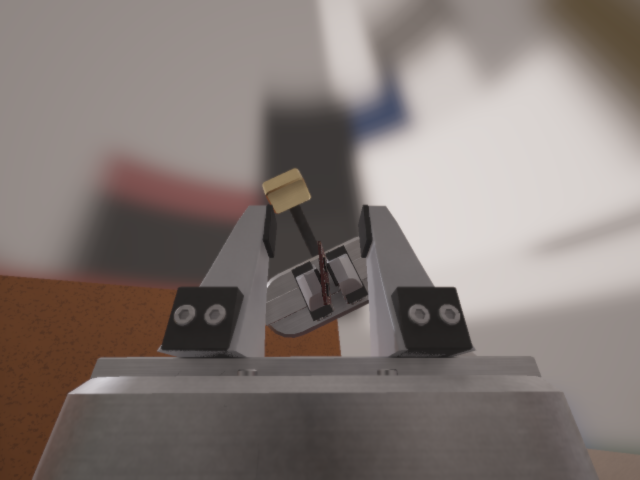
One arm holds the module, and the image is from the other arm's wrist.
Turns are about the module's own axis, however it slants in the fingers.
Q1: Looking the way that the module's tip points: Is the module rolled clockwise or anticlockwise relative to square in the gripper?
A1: anticlockwise

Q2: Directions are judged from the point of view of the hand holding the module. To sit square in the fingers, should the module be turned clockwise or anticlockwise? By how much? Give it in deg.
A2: clockwise, 19°
